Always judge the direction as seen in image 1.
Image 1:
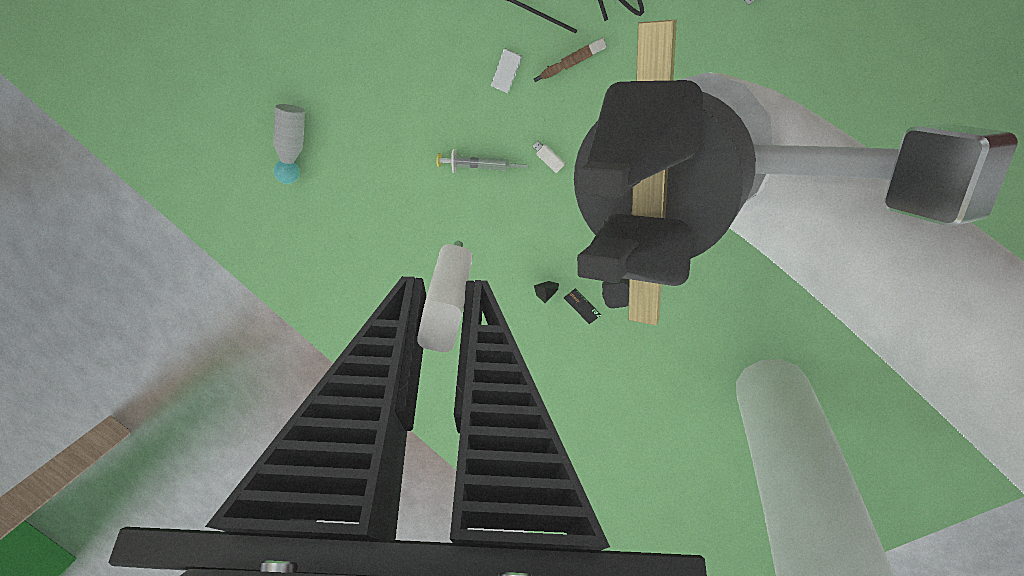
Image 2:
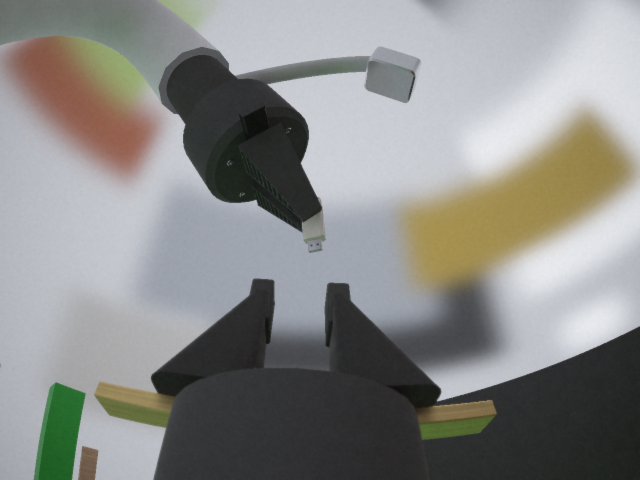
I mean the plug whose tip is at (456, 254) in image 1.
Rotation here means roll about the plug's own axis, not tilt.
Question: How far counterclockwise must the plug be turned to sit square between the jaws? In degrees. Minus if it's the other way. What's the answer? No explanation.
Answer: 12
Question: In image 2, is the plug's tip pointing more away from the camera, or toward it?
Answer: toward
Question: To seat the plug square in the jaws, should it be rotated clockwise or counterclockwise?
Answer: counterclockwise
